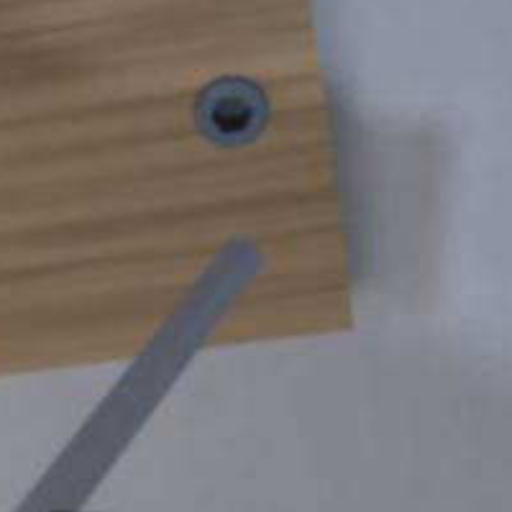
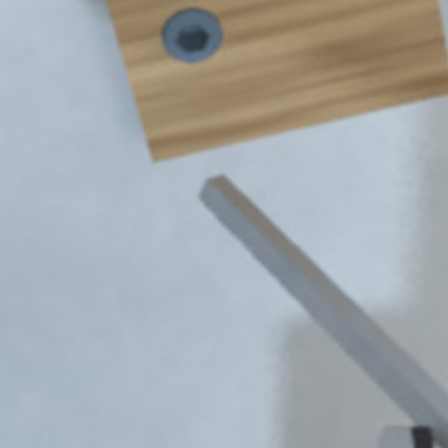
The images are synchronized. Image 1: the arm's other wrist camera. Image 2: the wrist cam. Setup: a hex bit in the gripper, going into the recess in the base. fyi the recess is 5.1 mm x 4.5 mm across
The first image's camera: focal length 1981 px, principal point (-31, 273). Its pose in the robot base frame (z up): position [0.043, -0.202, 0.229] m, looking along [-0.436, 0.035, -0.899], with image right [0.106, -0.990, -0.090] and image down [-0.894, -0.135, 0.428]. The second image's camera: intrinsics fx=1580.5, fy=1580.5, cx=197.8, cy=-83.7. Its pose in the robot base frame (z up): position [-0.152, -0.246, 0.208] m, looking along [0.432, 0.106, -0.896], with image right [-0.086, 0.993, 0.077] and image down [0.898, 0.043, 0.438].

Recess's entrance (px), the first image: (231, 115)
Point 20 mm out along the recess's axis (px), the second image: (203, 115)
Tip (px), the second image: (214, 190)
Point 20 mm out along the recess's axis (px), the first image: (237, 181)
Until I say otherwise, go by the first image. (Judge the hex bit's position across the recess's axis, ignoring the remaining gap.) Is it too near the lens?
No
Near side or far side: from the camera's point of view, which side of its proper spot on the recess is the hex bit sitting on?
Far side
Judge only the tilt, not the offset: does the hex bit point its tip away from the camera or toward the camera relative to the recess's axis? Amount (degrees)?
Toward, 2°
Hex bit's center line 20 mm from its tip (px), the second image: (294, 270)
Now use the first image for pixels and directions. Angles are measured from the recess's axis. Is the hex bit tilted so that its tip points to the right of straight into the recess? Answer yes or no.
yes
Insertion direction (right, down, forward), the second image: [-0.08, -0.44, 0.90]
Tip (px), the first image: (242, 255)
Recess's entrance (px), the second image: (192, 38)
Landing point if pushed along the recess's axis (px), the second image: (192, 35)
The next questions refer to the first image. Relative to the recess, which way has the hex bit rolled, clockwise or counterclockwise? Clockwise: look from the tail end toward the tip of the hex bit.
Clockwise
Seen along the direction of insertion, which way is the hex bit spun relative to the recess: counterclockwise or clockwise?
It's spun clockwise.
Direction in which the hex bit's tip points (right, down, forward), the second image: [-0.44, -0.31, 0.84]
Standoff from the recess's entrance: 38 mm
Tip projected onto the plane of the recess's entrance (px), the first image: (231, 120)
